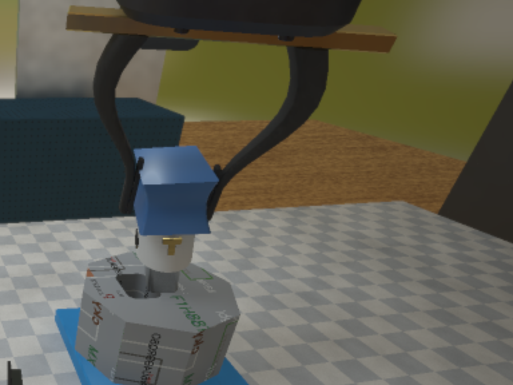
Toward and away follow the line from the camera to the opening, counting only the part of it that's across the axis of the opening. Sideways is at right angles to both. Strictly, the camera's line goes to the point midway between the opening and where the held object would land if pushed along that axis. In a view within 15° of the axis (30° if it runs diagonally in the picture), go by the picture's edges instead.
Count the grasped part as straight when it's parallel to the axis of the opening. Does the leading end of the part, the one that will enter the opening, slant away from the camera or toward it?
away
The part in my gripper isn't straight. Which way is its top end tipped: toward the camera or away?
Toward the camera.
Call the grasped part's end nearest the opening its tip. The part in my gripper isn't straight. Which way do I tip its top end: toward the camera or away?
Away from the camera.
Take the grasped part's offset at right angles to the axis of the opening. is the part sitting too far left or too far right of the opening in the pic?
too far right
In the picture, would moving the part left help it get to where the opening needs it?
Yes
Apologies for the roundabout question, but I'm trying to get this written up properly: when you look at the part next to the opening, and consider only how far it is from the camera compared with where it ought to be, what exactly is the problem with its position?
It's too far from the camera
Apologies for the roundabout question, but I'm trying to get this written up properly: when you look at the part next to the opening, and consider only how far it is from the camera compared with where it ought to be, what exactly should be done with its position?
Move it closer to the camera
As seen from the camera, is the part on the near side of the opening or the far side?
far
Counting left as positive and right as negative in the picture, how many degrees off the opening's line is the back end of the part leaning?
6.8°
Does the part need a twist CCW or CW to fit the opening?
It needs a 17.3° twist CCW.
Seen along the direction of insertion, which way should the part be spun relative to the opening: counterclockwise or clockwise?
It should be spun counterclockwise.
